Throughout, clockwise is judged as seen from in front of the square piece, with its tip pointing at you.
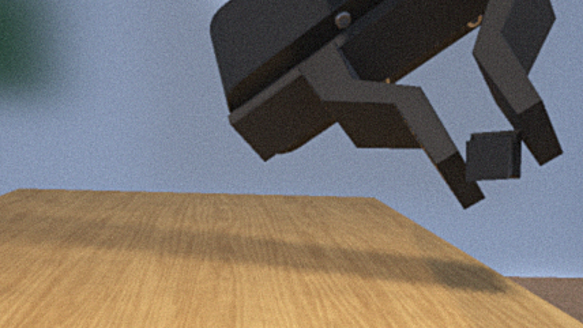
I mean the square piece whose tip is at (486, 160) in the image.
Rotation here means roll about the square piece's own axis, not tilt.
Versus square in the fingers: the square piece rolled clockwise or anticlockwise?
Clockwise
